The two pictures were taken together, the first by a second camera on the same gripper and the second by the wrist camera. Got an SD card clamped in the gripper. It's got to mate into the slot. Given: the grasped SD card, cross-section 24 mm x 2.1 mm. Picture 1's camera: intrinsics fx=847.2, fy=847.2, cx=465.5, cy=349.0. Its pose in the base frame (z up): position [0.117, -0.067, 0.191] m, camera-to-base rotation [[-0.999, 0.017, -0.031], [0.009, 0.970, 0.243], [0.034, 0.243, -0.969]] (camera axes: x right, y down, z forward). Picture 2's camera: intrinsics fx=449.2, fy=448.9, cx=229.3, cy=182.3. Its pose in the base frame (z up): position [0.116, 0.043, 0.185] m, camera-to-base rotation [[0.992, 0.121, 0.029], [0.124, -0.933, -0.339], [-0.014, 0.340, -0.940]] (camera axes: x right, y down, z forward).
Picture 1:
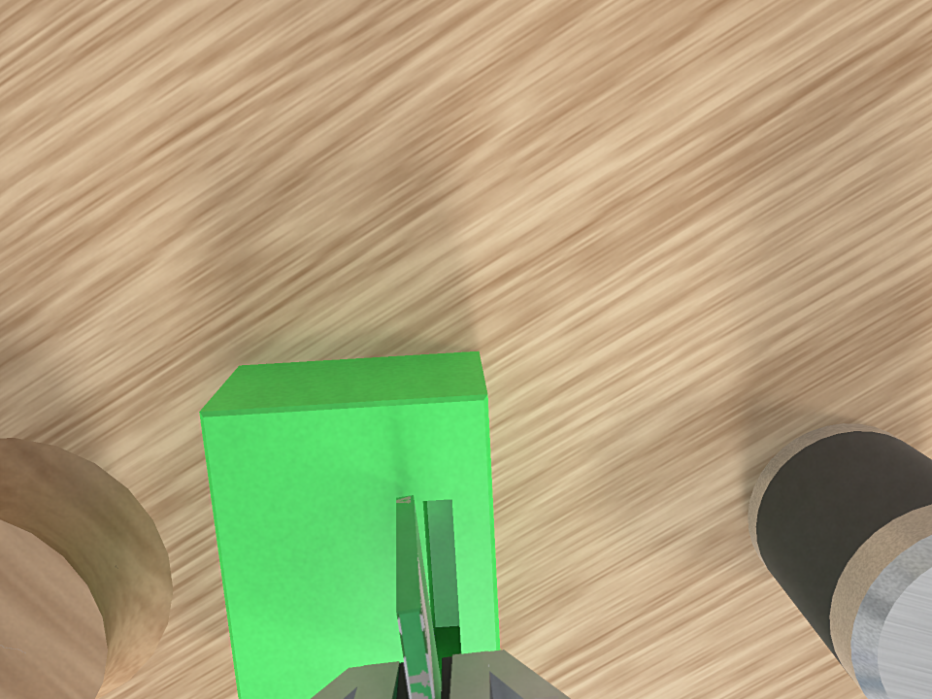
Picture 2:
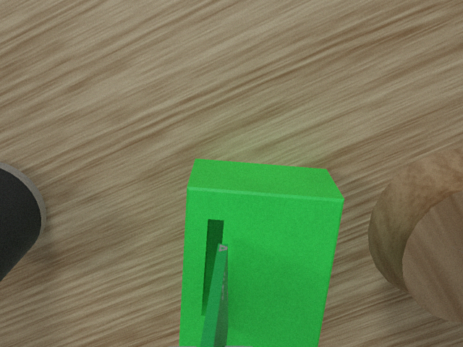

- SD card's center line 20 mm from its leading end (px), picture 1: [424, 673]
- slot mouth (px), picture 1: [443, 593]
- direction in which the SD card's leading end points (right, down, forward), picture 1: [-0.08, -0.12, 0.99]
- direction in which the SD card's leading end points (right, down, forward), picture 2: [0.08, -0.44, 0.89]
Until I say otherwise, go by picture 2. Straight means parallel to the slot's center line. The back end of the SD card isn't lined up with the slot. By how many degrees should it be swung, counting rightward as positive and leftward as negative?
+3°
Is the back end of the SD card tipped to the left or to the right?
left
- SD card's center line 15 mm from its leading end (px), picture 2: [216, 337]
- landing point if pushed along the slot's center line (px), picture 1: [419, 577]
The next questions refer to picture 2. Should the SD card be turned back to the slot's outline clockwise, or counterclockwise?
clockwise
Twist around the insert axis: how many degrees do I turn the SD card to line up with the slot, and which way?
4°, clockwise
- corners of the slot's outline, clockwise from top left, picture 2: [207, 219], [224, 220], [216, 316], [201, 315]
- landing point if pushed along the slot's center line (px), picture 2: [223, 280]
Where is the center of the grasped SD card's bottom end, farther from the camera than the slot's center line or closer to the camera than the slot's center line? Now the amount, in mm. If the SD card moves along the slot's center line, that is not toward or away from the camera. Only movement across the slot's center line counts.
farther, 2.5 mm
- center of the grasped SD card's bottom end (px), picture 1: [418, 590]
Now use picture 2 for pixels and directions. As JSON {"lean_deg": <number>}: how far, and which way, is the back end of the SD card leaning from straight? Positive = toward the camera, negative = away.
{"lean_deg": -7}
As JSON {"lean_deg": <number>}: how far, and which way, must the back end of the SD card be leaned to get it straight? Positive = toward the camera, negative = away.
{"lean_deg": 7}
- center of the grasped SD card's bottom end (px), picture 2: [223, 287]
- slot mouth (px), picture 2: [212, 269]
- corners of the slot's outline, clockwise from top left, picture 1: [422, 501], [452, 499], [463, 680], [435, 682]
